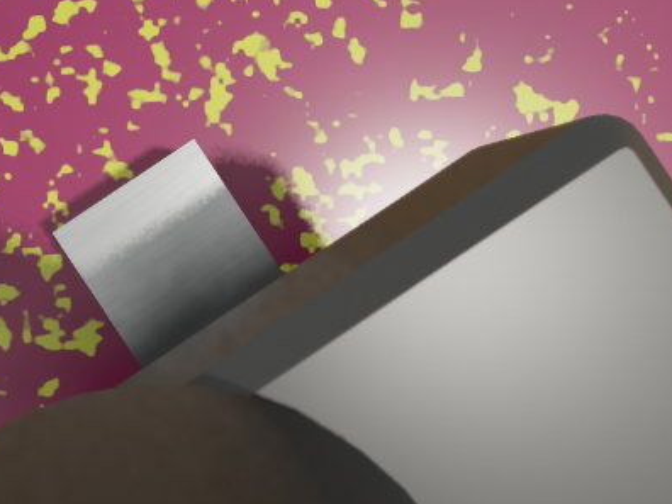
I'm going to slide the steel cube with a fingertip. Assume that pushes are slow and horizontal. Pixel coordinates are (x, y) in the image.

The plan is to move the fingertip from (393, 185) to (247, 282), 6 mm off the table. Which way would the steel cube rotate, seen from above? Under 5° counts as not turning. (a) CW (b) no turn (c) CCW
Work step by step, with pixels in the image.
In the image, it goes mostly left.
The center of mass is at (175, 252). Projected to the push's height, it's at (179, 249).
The push's line passes below the center of mass.
Pushing left, below the center of mass, turns it clockwise.
Answer: a
